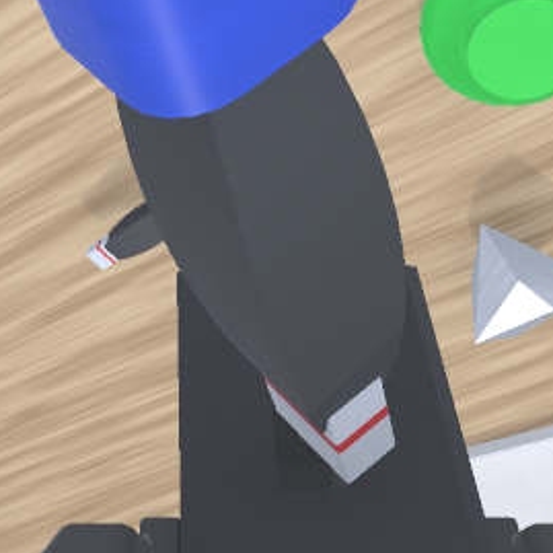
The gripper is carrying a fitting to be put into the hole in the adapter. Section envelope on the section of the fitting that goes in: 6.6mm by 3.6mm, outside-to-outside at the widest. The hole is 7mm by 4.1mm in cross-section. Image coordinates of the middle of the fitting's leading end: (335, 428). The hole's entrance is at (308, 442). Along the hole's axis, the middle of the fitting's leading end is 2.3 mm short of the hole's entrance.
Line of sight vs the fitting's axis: 29°
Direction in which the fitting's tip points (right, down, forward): [0.23, 0.58, 0.79]
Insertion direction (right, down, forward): [-0.01, 0.77, 0.64]
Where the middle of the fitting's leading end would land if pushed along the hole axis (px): (332, 454)
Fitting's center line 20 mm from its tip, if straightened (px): (366, 136)
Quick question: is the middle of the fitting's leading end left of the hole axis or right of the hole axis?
Right
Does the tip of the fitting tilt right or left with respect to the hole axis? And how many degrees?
11° right
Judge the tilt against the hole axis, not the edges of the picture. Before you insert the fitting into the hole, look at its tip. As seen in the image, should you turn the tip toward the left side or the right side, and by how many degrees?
The left side, 11 degrees
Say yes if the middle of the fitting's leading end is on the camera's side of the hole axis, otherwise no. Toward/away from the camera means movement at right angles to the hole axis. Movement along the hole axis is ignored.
Yes
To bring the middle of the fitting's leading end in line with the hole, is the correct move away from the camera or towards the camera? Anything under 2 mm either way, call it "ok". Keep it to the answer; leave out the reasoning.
ok
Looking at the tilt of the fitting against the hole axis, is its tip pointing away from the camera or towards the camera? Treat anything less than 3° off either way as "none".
Away
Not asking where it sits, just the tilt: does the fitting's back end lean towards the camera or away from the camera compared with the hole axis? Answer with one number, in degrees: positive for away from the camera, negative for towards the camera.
-15
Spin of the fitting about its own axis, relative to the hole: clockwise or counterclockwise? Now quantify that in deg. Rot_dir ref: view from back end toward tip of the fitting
33° counterclockwise
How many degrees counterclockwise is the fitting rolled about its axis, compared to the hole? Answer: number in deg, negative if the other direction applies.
33
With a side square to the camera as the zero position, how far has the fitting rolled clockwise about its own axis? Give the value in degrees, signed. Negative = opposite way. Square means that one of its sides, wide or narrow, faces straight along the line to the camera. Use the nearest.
-25
